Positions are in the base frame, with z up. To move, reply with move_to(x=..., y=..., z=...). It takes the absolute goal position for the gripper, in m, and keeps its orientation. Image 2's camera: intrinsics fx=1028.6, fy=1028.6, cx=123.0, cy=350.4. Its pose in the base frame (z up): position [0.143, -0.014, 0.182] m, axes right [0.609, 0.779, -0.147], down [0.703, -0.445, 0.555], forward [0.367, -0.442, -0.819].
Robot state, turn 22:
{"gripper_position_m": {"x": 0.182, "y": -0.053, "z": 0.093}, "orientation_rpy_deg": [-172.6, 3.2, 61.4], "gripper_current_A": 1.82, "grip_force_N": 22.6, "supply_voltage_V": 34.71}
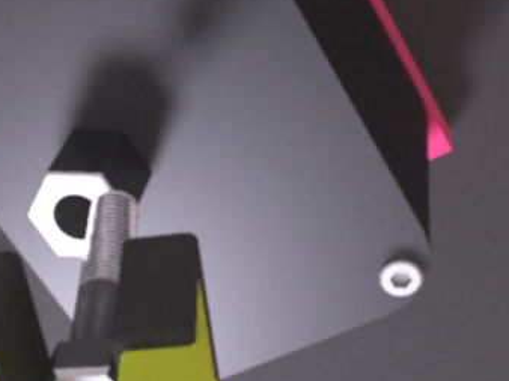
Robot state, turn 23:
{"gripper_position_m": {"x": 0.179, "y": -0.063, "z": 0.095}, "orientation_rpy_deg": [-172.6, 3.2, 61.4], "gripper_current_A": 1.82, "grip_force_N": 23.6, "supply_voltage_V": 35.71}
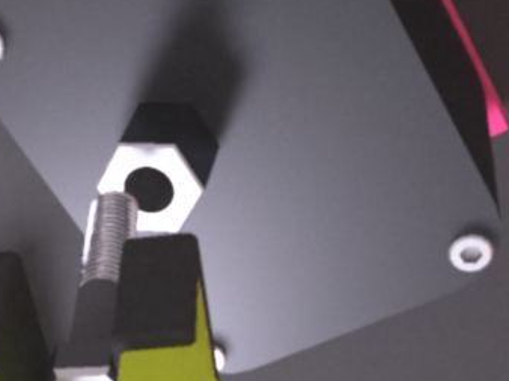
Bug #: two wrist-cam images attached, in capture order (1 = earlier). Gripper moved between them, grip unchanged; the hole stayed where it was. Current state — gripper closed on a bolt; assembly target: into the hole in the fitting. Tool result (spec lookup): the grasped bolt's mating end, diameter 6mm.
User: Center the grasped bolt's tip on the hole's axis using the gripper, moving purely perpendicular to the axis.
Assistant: move_to(x=0.181, y=-0.061, z=0.095)
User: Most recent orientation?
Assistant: [-172.6, 3.2, 61.4]
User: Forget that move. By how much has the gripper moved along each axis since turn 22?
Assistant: {"x": -0.003, "y": -0.010, "z": 0.002}
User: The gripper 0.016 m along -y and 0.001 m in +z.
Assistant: move_to(x=0.179, y=-0.079, z=0.096)
